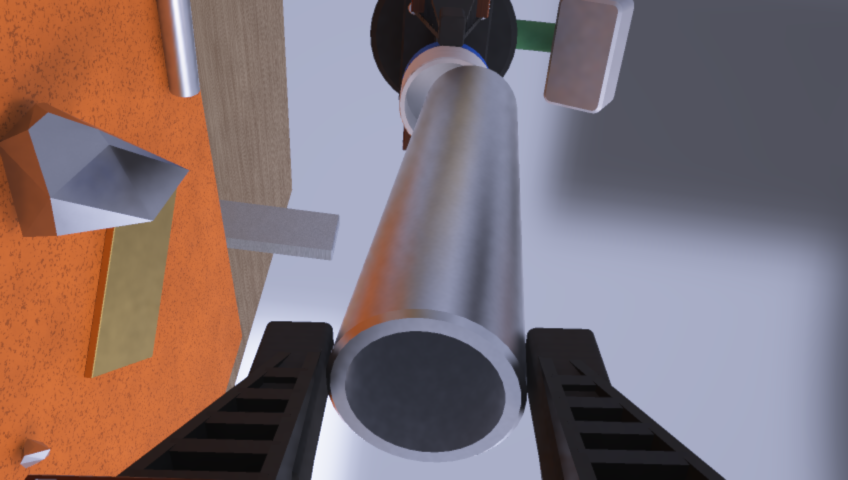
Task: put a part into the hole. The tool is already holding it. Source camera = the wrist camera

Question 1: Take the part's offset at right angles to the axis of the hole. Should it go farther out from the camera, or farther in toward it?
Farther out from the camera, 4 mm.

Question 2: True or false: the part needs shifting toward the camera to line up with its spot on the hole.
False

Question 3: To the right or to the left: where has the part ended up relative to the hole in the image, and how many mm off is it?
To the right, 7 mm

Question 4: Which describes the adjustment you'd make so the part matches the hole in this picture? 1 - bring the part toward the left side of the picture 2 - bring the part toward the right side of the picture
1

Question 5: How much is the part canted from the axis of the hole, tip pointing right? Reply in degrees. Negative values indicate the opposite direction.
6

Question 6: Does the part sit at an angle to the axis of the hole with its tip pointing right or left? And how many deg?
Right, 6 degrees
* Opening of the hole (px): (447, 106)
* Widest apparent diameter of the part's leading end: 93 px
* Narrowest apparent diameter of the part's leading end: 89 px
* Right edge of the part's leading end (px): (517, 108)
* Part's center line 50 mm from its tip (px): (458, 184)
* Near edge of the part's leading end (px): (466, 65)
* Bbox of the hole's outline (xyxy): [404, 62, 491, 147]
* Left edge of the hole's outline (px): (404, 111)
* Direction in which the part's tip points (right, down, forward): [0.12, -0.50, 0.86]
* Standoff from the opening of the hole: 19 mm
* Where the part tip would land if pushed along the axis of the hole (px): (467, 92)
